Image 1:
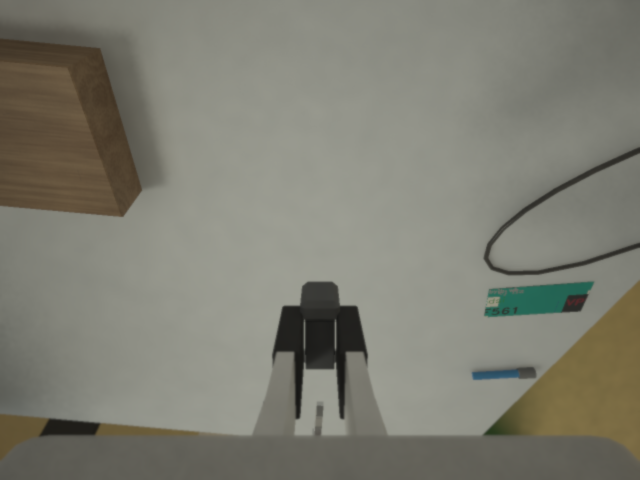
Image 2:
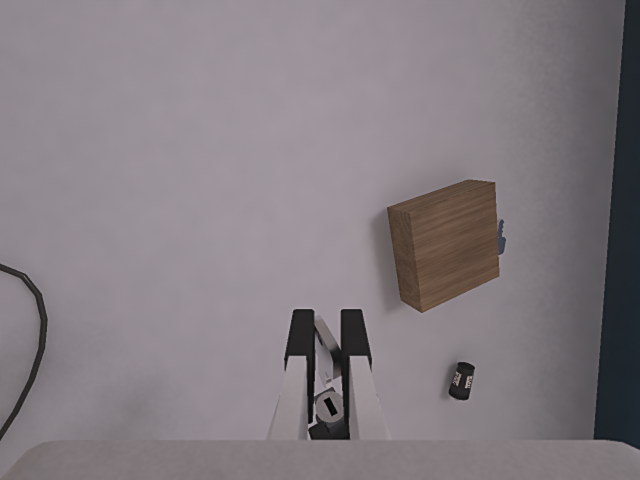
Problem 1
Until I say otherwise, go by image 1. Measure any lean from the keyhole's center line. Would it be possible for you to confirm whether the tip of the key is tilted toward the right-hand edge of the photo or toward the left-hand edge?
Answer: It is tilted toward the right-hand edge.
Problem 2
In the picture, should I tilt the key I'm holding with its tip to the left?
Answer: Yes
